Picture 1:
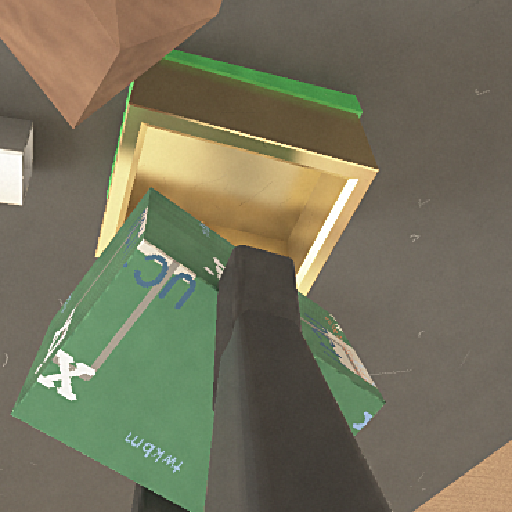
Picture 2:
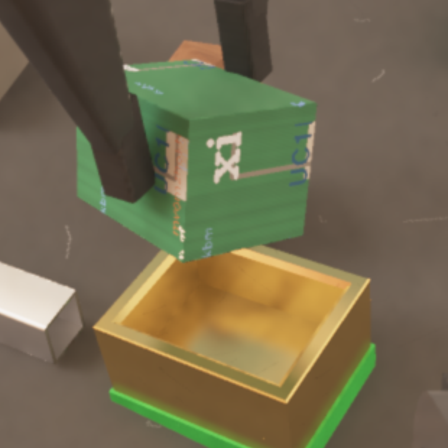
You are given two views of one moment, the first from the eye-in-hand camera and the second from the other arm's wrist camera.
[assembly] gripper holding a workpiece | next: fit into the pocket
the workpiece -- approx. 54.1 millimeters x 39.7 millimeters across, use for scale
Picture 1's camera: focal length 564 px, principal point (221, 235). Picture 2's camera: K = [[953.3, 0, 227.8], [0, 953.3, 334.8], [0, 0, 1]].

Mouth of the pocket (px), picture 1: (228, 217)
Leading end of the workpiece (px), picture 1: (195, 317)
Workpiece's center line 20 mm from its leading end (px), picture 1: (199, 360)
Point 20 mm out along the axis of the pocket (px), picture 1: (228, 265)
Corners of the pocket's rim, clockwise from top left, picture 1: (146, 129), (349, 183), (292, 286), (117, 248)
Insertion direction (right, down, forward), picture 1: [0.00, -0.65, 0.76]
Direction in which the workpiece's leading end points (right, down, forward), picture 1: [-0.09, -0.31, 0.95]
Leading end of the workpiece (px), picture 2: (186, 216)
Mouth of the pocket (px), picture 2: (231, 302)
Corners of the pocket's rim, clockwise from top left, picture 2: (191, 235), (344, 285), (278, 380), (119, 319)
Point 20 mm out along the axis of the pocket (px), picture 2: (223, 255)
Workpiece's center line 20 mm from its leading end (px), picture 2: (190, 146)
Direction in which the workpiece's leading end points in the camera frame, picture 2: [-0.06, 0.88, 0.46]
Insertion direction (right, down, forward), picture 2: [0.12, 0.67, 0.73]
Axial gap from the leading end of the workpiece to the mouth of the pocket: 36.0 mm
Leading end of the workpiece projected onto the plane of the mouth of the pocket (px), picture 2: (204, 304)
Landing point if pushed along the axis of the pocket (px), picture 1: (199, 222)

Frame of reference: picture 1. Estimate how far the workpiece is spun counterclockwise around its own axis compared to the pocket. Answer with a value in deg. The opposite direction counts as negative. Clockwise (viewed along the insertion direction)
-22

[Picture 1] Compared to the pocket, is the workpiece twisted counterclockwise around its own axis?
No

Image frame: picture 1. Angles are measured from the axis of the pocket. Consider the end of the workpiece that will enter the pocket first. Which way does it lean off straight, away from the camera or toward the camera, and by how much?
Away from the camera, 22°

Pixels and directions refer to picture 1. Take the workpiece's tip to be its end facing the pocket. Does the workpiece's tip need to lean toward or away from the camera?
It needs to lean toward the camera.

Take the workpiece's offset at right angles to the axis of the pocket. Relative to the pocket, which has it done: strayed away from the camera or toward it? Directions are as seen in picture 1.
away

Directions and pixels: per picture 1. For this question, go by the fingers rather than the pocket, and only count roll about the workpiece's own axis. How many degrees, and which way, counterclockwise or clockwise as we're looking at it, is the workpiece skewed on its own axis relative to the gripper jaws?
20 degrees clockwise

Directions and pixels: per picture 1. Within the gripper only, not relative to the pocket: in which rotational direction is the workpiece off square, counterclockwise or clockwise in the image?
Clockwise

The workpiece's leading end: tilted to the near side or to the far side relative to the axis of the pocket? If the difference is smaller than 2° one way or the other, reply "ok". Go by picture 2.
Near side
